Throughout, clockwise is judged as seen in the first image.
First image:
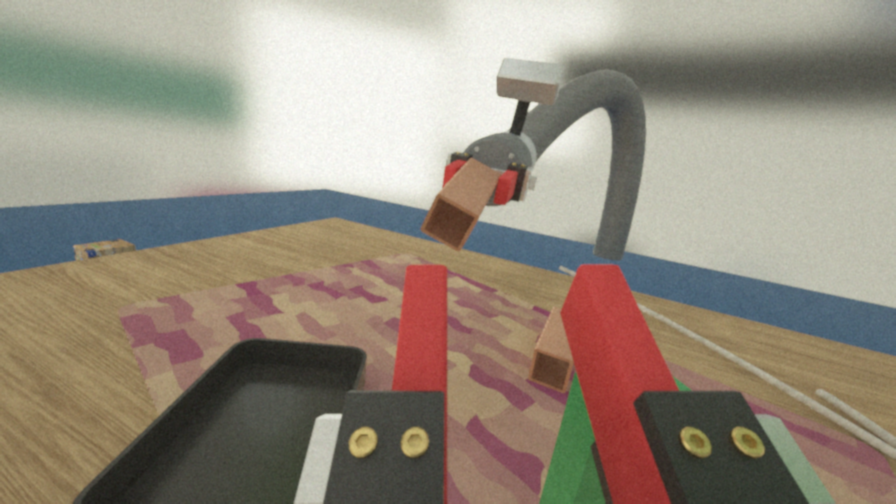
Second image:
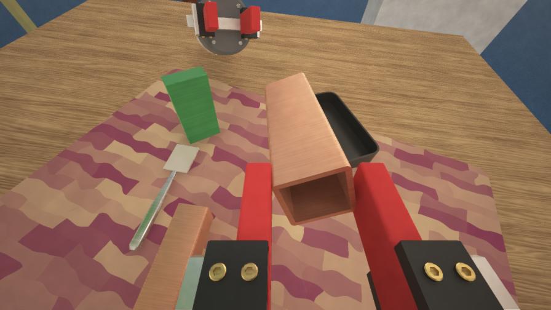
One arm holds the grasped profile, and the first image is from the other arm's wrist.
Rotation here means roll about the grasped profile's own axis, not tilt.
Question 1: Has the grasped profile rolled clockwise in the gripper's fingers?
yes

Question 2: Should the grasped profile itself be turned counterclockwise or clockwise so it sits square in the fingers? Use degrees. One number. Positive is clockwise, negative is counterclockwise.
-18.5

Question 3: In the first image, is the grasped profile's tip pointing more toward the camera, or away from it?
toward

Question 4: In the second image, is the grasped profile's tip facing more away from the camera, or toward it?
away
